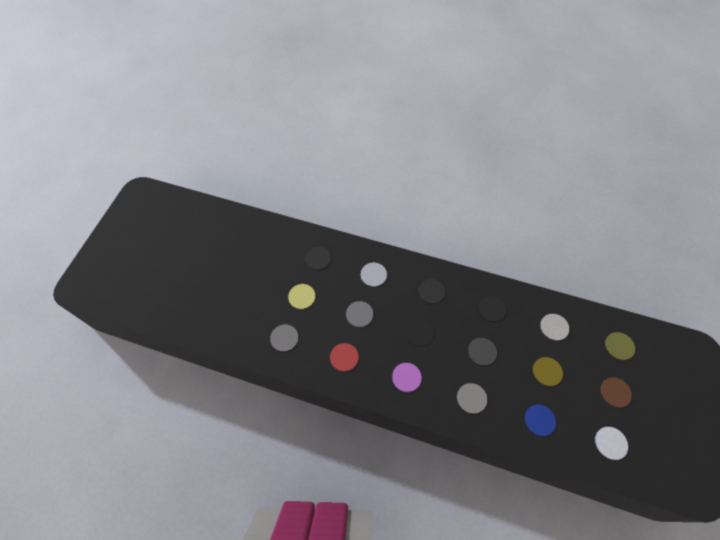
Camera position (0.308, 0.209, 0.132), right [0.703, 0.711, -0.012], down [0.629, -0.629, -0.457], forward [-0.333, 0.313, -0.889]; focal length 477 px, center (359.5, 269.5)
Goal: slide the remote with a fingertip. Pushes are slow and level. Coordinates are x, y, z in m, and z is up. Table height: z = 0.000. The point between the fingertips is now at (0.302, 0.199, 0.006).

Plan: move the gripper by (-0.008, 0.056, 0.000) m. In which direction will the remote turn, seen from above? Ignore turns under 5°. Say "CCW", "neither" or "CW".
CCW

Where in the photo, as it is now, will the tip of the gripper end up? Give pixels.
(446, 343)

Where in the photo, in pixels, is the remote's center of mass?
(373, 330)

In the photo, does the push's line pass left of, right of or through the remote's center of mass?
Right of it
